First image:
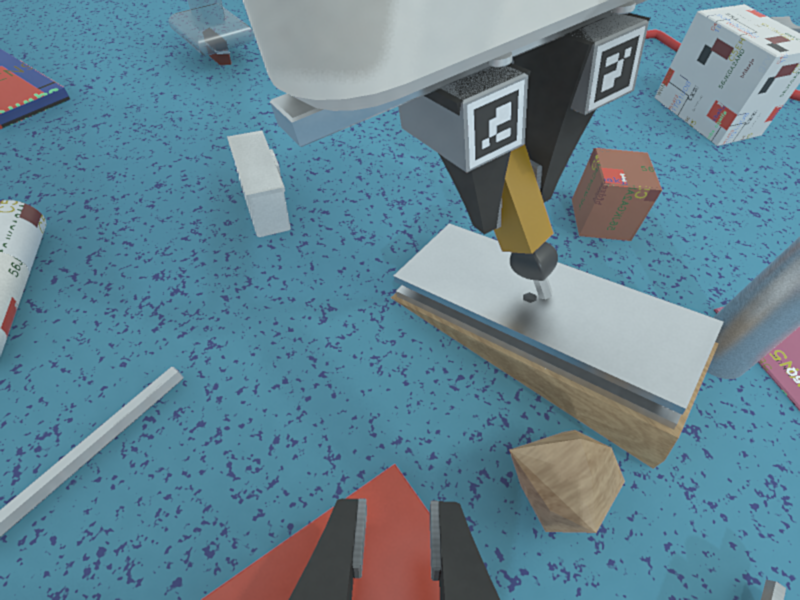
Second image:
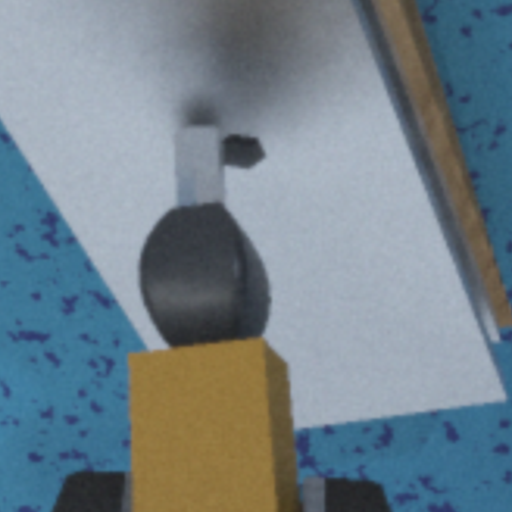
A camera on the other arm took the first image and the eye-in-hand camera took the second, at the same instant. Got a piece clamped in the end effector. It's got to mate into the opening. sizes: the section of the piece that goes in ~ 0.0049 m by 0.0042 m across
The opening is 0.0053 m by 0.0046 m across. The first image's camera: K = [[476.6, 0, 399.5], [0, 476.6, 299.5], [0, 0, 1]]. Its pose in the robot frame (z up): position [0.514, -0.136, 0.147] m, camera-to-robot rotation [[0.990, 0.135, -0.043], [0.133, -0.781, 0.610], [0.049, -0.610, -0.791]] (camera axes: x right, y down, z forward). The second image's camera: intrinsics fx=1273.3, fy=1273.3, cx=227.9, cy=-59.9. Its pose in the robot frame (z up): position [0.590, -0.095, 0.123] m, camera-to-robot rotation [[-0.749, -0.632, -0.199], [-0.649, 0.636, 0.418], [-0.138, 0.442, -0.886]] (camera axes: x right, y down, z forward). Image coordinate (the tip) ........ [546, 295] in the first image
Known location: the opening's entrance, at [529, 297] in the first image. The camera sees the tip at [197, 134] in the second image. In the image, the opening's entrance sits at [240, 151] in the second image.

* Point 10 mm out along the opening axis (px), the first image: [532, 276]
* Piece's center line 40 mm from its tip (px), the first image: [508, 189]
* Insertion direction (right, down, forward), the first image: [0.11, 0.70, 0.71]
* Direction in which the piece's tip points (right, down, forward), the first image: [0.42, 0.80, 0.43]
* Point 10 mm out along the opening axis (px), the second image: [233, 231]
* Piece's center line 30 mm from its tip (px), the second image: [217, 468]
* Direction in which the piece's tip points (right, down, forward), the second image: [-0.07, -0.87, 0.49]
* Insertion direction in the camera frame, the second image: [0.07, -0.61, 0.79]
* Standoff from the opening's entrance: 1 mm
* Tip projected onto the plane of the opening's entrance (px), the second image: [198, 125]
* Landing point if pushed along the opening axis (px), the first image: [545, 297]

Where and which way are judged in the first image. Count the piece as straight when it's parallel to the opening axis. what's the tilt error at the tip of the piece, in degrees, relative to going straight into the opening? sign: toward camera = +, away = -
+10°

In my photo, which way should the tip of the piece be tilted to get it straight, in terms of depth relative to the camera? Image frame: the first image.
Away from the camera

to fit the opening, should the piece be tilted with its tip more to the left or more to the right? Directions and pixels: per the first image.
left

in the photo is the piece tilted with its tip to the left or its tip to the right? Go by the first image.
right

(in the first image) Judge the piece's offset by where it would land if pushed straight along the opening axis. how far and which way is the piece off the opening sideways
5 mm right

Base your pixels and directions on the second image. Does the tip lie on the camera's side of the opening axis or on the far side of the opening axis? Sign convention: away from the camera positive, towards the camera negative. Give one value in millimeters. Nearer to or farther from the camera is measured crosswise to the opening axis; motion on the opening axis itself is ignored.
-3

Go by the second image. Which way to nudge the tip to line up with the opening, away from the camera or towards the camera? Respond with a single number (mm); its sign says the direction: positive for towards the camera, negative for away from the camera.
-3
